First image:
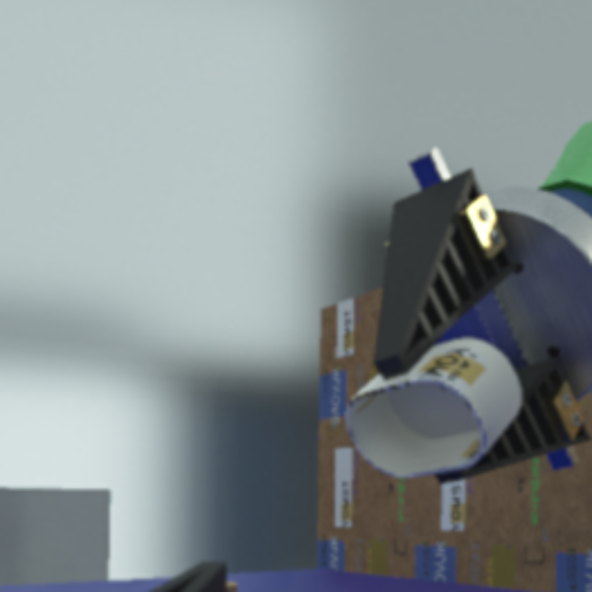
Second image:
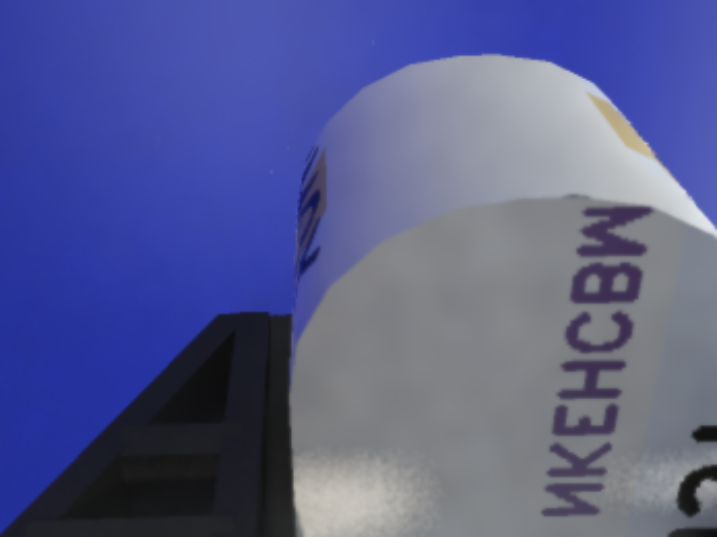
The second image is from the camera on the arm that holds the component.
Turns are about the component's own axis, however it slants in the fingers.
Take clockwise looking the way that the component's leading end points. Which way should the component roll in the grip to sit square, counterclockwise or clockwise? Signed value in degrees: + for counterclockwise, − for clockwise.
0
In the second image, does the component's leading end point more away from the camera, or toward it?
Away
